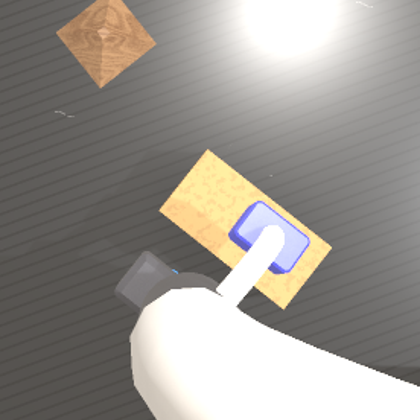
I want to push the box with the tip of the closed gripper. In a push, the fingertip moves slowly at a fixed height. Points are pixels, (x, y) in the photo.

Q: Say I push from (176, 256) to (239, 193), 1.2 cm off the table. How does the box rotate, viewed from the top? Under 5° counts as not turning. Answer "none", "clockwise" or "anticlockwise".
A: clockwise
